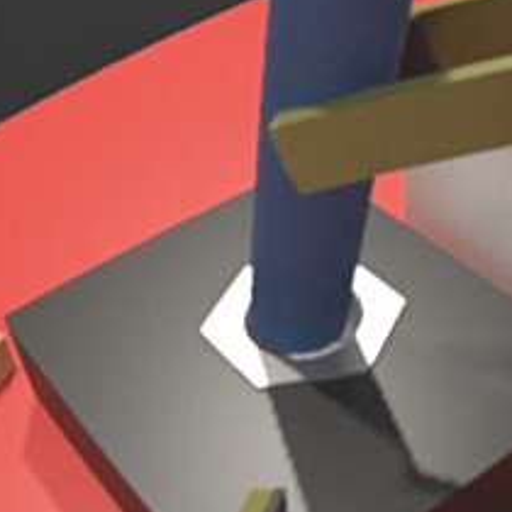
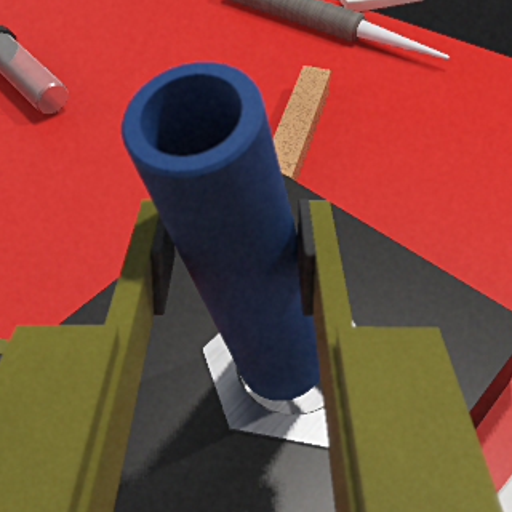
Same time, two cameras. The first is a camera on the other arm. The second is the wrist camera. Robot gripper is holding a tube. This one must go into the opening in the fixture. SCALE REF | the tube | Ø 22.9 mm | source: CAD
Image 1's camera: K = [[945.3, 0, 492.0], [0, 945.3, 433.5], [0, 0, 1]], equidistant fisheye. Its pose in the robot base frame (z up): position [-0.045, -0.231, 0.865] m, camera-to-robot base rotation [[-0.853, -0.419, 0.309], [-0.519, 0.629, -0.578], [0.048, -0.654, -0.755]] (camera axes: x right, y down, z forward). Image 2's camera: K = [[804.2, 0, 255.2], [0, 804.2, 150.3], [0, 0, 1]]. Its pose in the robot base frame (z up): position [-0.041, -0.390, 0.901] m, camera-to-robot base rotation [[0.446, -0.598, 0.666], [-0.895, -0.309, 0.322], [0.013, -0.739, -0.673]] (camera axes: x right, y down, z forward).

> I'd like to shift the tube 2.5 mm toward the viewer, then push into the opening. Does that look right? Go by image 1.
Not yet. That move goes the wrong way. Swing the tube's upper end 8° to the left and 14° away from the viewer, pivoting on its lower end. Shift the tube 2.5 mm away from the viewer. Then guide it straight in.
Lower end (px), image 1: (298,312)
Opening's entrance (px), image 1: (302,314)
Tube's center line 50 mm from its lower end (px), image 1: (317,154)
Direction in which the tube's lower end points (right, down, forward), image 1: [-0.23, 0.48, 0.85]
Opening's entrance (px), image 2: (291,364)
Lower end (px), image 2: (282,356)
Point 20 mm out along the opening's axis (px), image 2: (295,318)
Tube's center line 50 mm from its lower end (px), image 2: (248,266)
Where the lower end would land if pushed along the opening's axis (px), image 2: (281,363)
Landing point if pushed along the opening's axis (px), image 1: (300,322)
